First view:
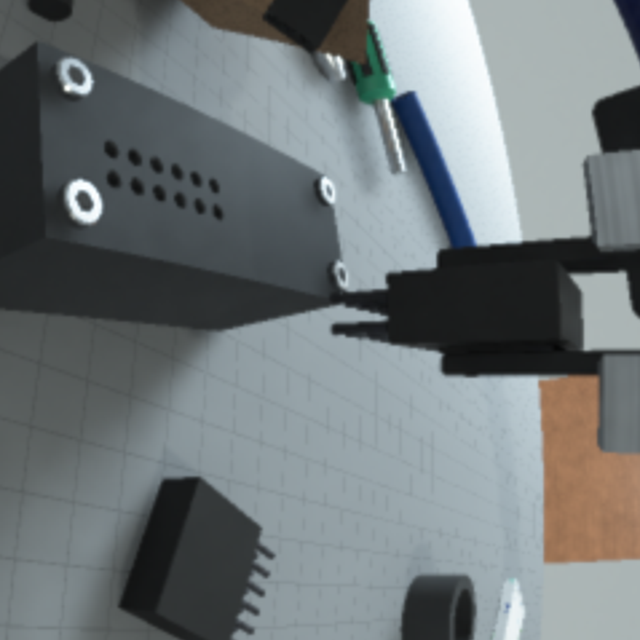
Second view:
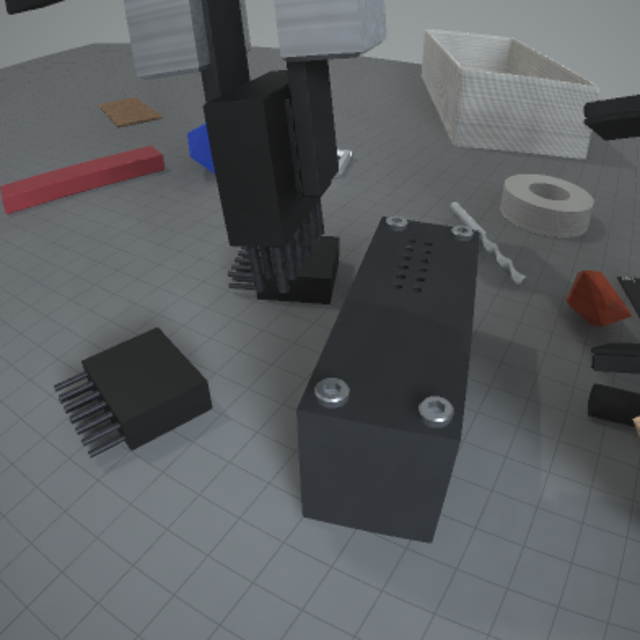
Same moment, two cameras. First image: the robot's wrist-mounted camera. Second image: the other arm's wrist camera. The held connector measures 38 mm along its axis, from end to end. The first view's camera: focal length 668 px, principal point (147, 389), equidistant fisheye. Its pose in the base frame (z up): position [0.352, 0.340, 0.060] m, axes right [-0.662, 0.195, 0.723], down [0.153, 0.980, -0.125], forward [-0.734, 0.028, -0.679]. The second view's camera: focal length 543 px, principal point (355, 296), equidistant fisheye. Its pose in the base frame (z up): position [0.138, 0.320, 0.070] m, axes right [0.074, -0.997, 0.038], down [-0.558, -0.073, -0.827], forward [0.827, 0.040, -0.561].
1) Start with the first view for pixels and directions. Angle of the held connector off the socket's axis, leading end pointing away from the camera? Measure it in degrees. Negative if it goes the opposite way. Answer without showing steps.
+2
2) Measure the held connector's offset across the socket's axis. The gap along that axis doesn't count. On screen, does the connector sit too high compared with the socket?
No
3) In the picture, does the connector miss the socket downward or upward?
It misses downward in the picture.
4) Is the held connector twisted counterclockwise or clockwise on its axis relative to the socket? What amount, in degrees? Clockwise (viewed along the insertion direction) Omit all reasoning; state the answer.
0°
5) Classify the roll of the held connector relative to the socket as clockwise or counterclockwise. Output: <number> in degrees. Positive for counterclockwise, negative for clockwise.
0
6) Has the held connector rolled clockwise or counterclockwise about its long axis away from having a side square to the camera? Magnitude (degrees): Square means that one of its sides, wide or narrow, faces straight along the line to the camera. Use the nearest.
6° clockwise
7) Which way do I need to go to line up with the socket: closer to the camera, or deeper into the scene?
Closer to the camera.
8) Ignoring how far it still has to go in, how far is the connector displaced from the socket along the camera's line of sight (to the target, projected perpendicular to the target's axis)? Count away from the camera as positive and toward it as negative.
+24.3 mm
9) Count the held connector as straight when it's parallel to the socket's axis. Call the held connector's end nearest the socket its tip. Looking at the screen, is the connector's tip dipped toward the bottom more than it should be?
No
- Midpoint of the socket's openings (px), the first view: (168, 182)
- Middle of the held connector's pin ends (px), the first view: (364, 320)
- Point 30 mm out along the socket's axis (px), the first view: (329, 118)
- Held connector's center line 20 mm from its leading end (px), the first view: (468, 315)
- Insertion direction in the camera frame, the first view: [-0.72, 0.12, 0.68]
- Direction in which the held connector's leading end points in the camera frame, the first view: [-0.73, 0.00, 0.69]
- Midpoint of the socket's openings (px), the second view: (414, 263)
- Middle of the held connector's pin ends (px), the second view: (292, 259)
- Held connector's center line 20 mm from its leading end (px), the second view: (279, 171)
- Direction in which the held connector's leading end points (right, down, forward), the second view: [0.08, 0.84, 0.53]
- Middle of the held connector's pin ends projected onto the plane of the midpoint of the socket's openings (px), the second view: (294, 317)
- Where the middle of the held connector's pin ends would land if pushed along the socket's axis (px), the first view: (292, 335)
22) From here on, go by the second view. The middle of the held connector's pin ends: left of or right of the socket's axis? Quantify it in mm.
29.4 mm left
